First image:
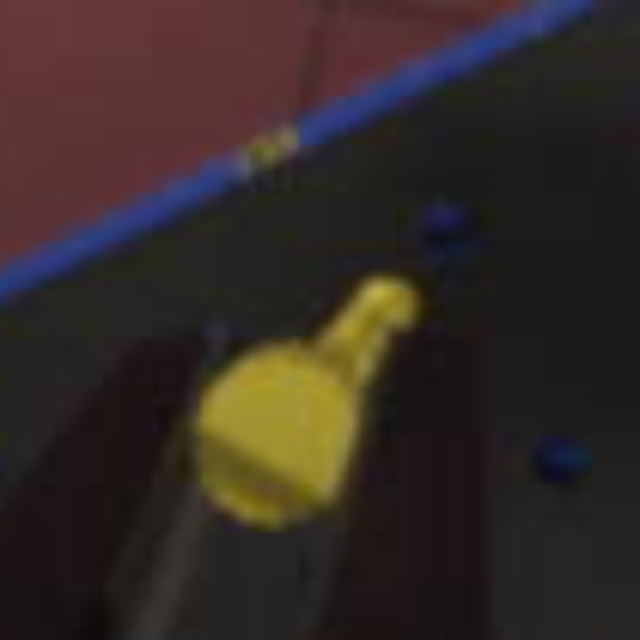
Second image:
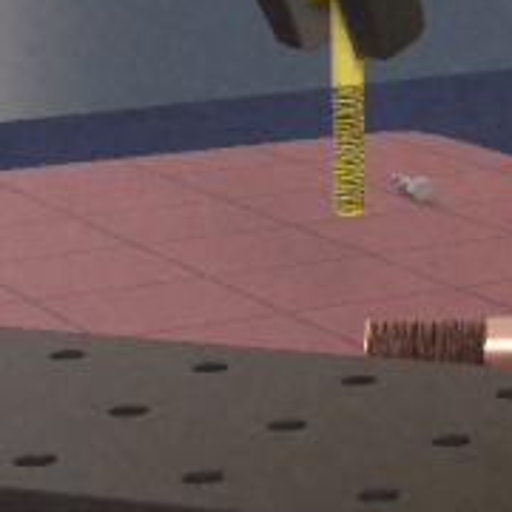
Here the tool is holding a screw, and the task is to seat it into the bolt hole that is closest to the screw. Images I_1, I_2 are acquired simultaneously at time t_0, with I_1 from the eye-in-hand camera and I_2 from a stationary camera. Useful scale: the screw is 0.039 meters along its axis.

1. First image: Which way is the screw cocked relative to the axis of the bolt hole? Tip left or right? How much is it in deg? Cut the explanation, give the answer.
0°

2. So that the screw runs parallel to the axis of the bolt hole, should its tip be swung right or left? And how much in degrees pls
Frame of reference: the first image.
0°

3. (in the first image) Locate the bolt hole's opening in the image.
(447, 234)

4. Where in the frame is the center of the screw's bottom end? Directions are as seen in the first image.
(387, 305)

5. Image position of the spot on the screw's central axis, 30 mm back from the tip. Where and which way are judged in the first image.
(307, 404)

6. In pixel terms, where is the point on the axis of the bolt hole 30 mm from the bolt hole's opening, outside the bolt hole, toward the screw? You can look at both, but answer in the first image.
(389, 305)

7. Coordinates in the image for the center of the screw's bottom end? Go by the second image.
(350, 212)

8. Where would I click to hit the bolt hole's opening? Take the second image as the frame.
(358, 380)

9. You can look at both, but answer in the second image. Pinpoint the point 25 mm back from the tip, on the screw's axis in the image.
(346, 54)

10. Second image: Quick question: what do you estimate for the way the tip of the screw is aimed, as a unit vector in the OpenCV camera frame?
[0.00, 0.99, 0.13]

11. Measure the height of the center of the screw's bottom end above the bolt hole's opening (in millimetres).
27 mm

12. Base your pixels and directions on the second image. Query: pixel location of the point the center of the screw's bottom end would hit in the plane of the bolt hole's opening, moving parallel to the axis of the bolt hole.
(352, 380)

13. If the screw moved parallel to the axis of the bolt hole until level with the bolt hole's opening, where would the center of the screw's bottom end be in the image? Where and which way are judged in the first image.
(440, 241)
